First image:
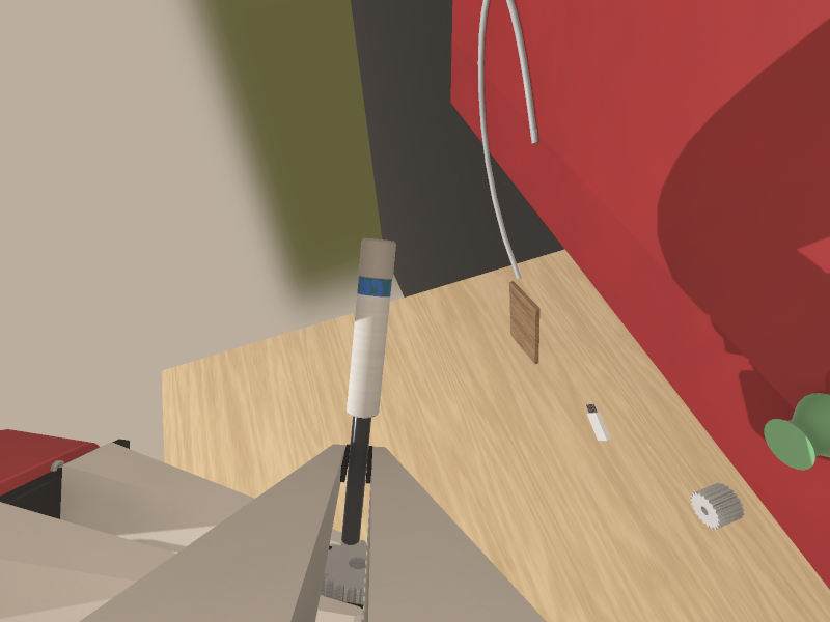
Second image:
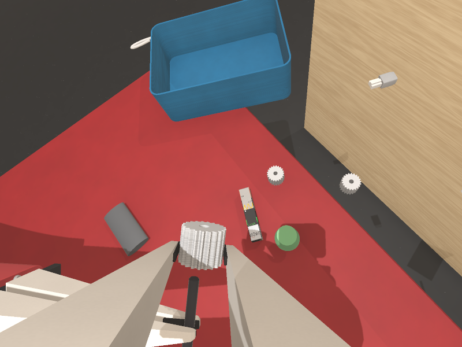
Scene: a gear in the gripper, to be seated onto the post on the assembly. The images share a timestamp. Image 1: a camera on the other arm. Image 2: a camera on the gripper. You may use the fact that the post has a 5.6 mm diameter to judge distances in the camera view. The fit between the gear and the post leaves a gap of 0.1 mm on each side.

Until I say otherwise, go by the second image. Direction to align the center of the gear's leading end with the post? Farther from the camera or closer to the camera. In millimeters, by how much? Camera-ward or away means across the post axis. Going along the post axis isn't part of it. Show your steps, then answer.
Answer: The second image: leading end at (200, 261), post at (194, 277)
The first image: leading end at (358, 563), post at (350, 541)
Let g be the gap along the axis, d the offset away from the second image's camera, and s the offset to the right in the second image
s ≈ 2.3 mm
In the second image it looks 8.5 mm out along the axis: 0.92 g + 0.4 d = 8.5
In the first image it looks 3.0 mm across the axis (right is positive): 0.98 d + 0.21 s = 3.0
Solving: g = 8.1 mm, d = 2.6 mm
Final answer: Closer, 2.6 mm

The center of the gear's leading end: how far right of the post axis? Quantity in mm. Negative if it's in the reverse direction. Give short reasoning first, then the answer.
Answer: Leading end at (200, 261), post at (194, 277)
Gap along the axis ≈ 8.1 mm
Pushed straight on, it lands at (198, 276)
Its miss has a component of 4.2 px right
Scale that way ≈ 1.87 px/mm
Offset = 4.2 / 1.87 = 2.2 mm
Final answer: 2.2

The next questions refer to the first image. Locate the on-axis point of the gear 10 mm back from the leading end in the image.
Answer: (355, 592)

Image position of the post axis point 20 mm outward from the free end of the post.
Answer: (344, 601)

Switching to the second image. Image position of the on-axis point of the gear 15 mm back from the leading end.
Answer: (203, 233)

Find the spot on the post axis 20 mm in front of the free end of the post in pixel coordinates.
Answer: (198, 240)

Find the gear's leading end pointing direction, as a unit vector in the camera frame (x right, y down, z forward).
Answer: [-0.12, 0.99, 0.02]

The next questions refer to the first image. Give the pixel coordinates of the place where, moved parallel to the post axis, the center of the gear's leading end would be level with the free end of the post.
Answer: (360, 538)
